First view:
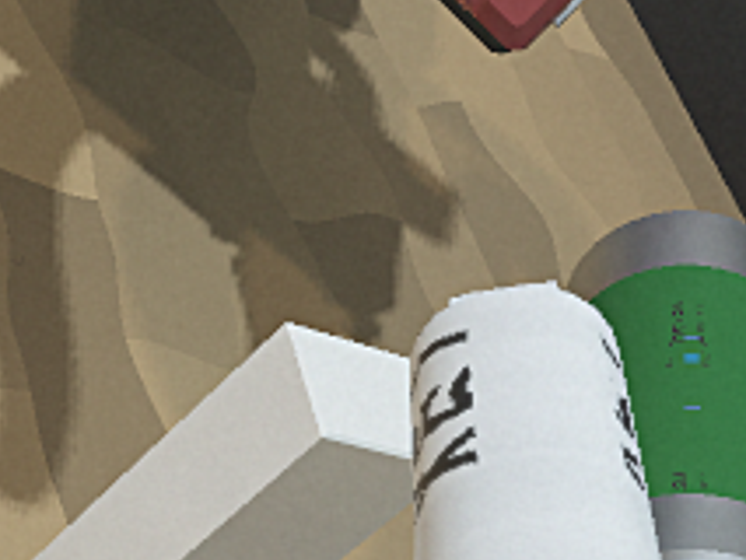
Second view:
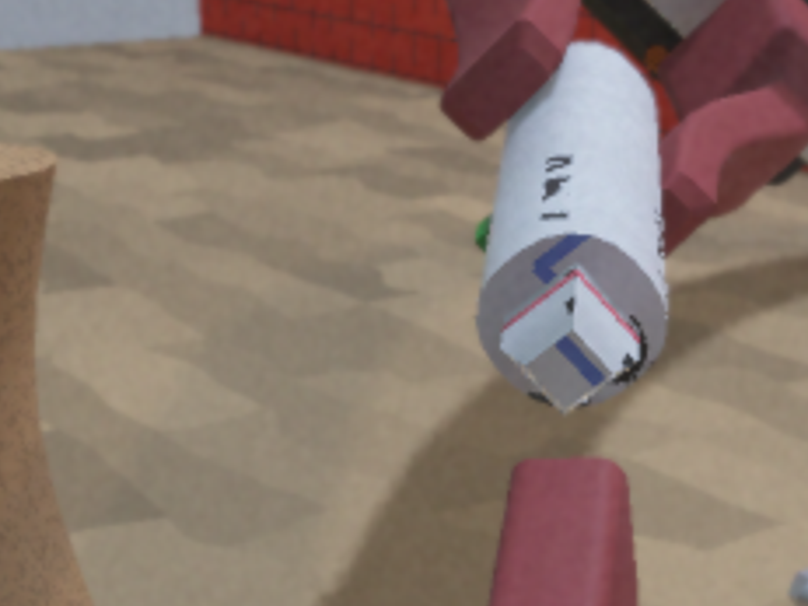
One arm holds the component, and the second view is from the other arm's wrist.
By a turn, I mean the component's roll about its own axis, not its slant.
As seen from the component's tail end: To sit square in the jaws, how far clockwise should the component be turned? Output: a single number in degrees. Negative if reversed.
6

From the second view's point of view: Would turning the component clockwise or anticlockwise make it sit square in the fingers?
Anticlockwise

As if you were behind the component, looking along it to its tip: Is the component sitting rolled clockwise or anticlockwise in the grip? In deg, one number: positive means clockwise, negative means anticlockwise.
-6
